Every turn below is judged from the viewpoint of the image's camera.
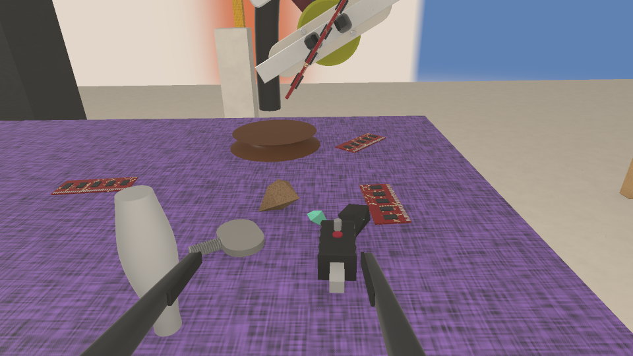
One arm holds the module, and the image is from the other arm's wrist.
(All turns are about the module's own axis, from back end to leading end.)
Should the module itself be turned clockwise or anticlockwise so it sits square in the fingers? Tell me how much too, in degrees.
27.5 degrees clockwise
